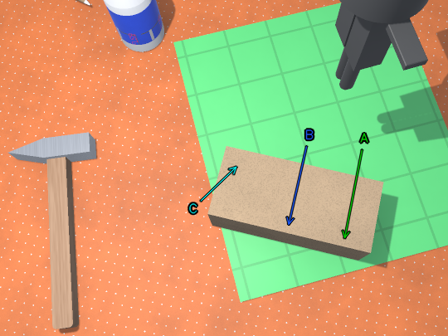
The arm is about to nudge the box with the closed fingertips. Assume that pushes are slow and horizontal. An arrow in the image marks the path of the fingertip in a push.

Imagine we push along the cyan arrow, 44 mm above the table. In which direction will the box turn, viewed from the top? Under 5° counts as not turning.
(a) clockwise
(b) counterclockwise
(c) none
a
